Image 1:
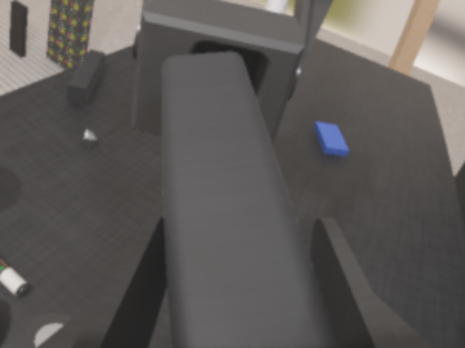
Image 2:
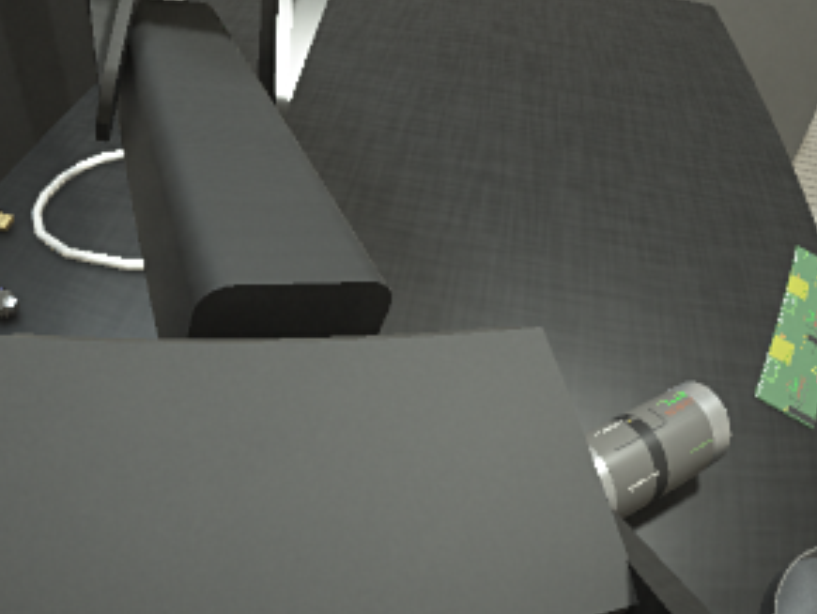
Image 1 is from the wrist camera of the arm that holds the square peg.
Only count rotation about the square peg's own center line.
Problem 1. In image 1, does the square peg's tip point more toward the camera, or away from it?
away
